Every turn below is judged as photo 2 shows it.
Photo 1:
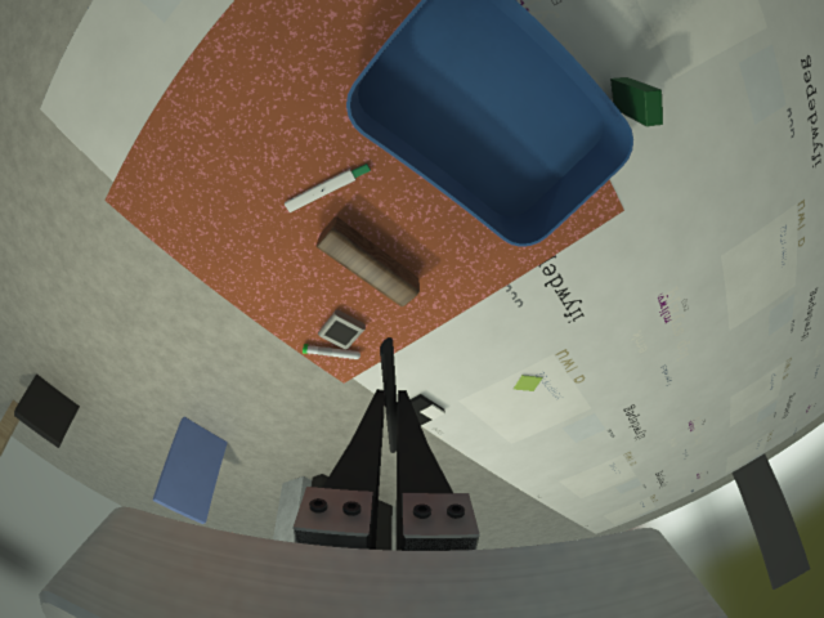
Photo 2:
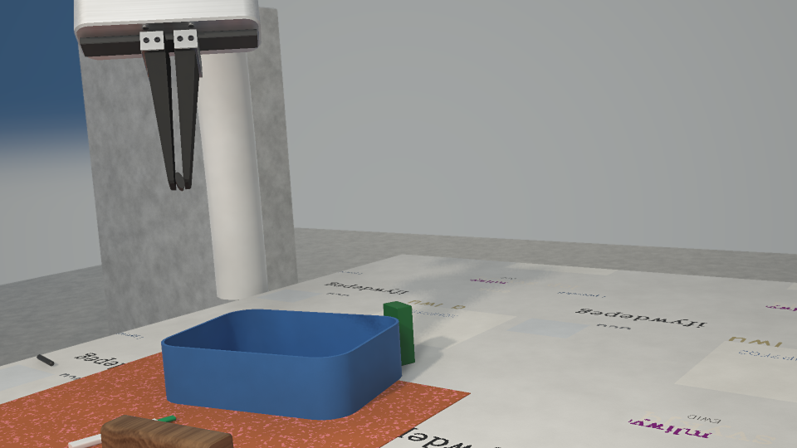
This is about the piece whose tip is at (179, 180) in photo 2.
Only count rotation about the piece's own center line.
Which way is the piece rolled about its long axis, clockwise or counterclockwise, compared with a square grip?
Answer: counterclockwise
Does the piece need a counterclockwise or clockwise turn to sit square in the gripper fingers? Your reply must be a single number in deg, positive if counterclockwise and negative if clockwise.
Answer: -15.3
